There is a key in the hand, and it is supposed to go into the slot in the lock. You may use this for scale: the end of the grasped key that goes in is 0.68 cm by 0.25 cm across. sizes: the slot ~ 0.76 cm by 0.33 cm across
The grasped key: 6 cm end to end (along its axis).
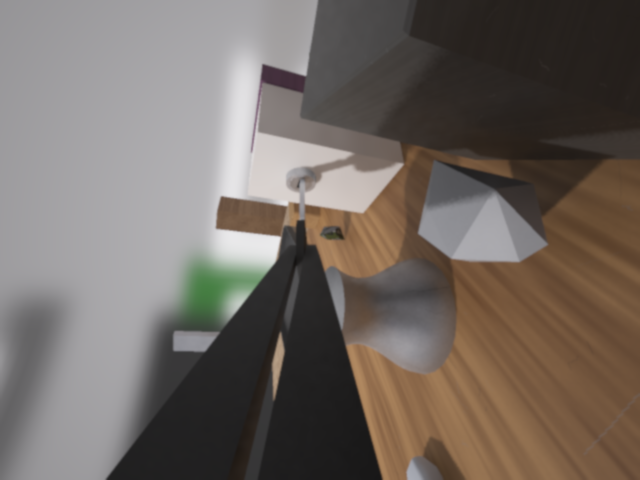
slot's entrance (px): (300, 184)
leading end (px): (302, 180)
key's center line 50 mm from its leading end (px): (302, 257)
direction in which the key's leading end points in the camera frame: [-0.03, -0.84, 0.55]
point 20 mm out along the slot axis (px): (300, 213)
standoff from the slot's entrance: 0.3 mm
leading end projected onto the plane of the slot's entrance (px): (302, 180)

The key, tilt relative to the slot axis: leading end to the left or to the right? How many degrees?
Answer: 0 degrees

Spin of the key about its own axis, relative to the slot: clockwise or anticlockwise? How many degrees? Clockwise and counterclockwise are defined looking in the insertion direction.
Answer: Unclear from this view: probably between 3 degrees anticlockwise and 36 degrees anticlockwise. A closer look or another angle would help.

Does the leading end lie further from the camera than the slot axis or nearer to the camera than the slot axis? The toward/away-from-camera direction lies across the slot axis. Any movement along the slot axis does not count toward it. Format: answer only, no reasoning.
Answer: nearer

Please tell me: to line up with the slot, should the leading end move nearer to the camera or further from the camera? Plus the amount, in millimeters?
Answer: further, 3.7 mm

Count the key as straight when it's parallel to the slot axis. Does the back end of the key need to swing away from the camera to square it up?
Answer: Yes

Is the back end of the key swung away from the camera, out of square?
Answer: No
